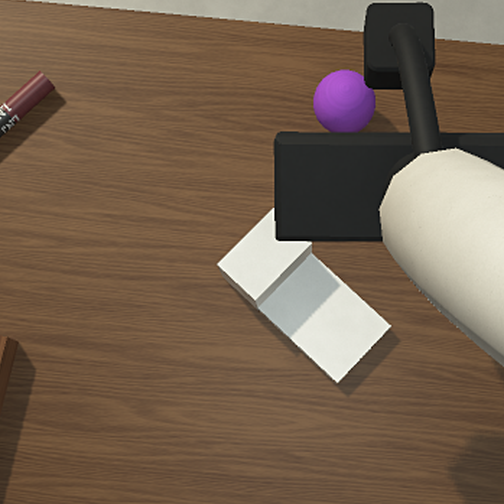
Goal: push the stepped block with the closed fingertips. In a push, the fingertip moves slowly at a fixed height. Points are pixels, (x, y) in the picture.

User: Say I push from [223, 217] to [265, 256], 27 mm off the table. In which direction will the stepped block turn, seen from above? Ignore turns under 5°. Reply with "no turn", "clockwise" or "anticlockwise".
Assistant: no turn
